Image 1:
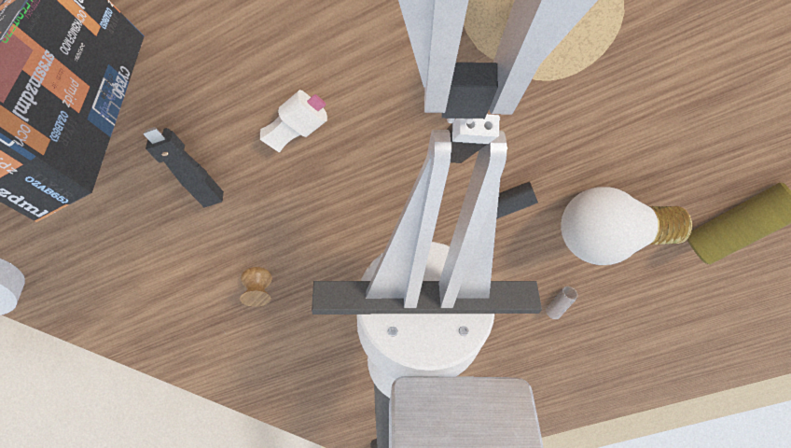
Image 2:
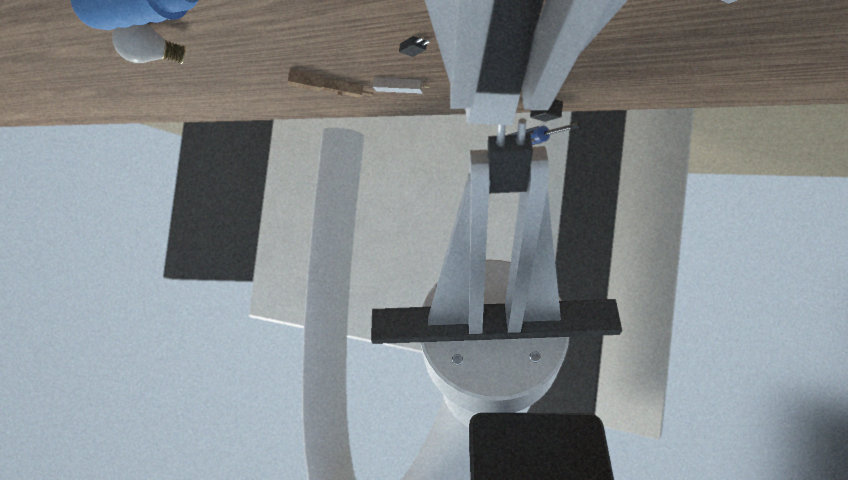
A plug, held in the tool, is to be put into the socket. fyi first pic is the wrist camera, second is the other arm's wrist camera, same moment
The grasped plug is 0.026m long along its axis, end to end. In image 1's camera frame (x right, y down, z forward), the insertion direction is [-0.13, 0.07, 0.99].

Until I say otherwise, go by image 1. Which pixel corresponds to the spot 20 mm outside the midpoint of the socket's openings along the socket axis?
(504, 102)
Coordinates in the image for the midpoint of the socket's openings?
(479, 124)
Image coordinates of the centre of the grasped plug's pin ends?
(459, 120)
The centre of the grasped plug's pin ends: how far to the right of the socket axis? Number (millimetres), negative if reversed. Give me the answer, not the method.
-6.2
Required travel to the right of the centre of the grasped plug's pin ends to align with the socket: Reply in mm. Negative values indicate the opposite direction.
+6.2
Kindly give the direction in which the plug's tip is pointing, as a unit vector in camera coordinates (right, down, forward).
[0.01, 0.19, 0.98]
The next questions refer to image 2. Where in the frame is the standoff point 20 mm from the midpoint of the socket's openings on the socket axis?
(476, 173)
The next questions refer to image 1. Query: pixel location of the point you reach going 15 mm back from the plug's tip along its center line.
(466, 96)
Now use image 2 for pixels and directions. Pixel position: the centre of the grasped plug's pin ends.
(512, 121)
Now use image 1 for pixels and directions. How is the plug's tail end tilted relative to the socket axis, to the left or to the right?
Left
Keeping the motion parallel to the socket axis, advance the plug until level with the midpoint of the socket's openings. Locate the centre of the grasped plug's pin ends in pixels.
(458, 121)
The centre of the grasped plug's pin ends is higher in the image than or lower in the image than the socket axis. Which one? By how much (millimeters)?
0.6 mm higher
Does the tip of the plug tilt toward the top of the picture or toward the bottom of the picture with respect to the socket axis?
Down
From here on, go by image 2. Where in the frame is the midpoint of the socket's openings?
(488, 116)
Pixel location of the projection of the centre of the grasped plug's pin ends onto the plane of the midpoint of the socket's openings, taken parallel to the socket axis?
(513, 116)
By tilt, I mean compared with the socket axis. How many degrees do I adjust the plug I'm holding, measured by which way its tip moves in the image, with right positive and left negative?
6°
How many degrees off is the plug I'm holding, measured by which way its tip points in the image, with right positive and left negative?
-6°
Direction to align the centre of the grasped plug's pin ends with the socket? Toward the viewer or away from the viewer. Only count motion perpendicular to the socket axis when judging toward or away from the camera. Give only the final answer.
Toward
